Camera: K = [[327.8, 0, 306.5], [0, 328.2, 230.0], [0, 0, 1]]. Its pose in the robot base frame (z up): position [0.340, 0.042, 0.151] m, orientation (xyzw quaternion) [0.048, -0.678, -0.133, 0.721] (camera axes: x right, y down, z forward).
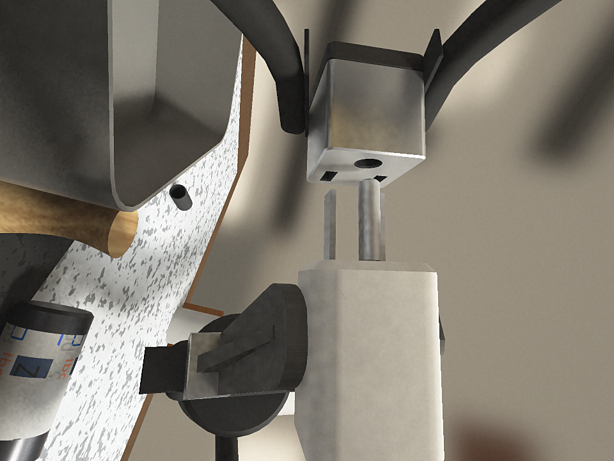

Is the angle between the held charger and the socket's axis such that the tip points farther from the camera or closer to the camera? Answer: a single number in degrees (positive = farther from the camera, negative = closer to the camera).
0
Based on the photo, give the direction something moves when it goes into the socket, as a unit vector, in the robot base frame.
[-0.27, -0.94, -0.21]
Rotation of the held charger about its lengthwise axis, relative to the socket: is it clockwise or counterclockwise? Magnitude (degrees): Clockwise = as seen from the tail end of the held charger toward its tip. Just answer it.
0°
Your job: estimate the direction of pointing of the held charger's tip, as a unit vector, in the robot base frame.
[-0.28, -0.94, -0.21]
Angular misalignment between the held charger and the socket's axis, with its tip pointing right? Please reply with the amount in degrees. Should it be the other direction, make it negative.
-1
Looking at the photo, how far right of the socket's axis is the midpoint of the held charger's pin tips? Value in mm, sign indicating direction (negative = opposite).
0
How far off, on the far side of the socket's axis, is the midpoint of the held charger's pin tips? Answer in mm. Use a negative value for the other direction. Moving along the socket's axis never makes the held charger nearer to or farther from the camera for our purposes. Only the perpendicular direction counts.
3
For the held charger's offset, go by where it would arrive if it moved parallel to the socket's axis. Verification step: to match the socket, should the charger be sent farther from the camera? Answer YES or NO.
NO
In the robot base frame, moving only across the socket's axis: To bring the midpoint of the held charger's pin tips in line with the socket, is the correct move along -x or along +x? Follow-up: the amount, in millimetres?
2 mm +x
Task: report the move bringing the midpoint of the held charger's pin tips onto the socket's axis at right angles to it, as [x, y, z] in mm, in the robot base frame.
[2.4, -0.5, -0.9]
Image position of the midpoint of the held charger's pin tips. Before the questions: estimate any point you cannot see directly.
[360, 188]
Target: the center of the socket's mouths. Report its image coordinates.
[359, 172]
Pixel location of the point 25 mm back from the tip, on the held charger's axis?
[360, 292]
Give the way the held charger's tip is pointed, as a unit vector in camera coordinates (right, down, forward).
[0.02, -0.99, 0.16]
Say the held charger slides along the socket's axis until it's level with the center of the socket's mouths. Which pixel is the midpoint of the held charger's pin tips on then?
[360, 175]
